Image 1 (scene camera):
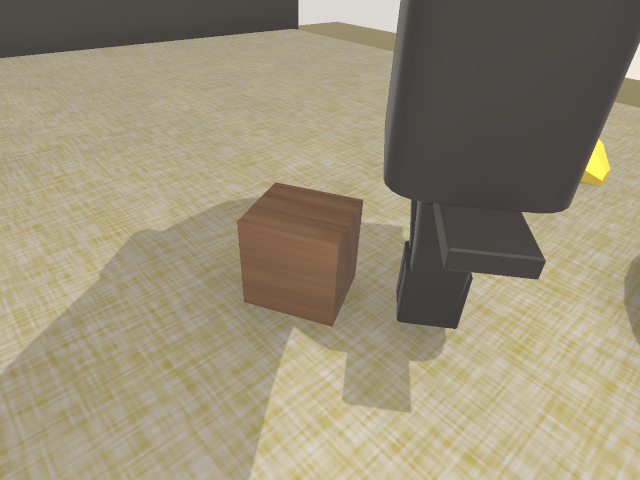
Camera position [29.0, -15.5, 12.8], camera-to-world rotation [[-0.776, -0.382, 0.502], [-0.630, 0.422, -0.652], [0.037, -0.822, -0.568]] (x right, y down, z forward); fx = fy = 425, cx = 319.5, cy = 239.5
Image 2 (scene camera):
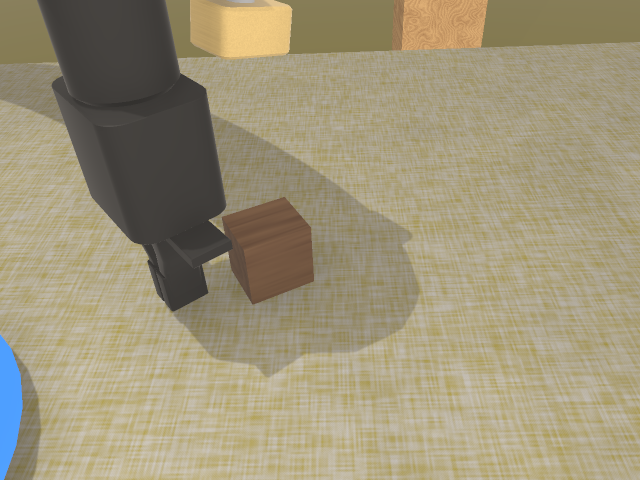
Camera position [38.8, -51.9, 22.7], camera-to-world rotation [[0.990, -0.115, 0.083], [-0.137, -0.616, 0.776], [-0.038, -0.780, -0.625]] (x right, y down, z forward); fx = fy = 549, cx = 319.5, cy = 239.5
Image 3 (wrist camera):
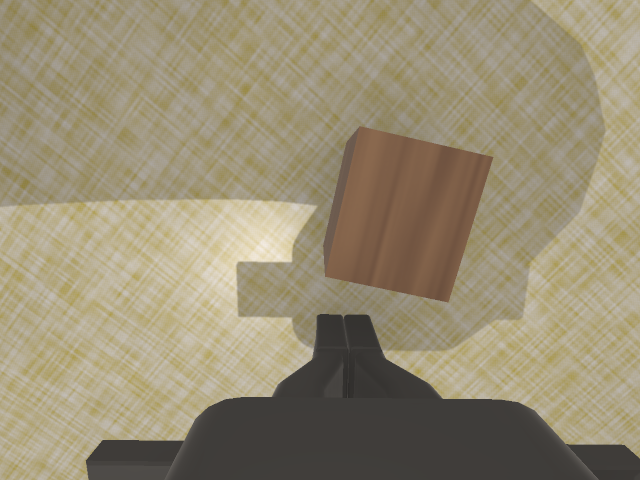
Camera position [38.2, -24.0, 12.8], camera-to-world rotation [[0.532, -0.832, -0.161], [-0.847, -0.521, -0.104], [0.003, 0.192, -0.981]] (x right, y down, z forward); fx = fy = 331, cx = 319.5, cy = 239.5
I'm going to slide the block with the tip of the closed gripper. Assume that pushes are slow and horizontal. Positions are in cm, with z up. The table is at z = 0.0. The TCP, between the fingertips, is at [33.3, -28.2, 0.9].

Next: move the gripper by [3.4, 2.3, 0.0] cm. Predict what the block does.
It slides, and turns clockwise by about 5° (seen from above).

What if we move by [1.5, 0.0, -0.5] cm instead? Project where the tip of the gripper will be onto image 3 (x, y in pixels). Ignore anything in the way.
[362, 306]

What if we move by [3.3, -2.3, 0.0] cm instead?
[440, 304]
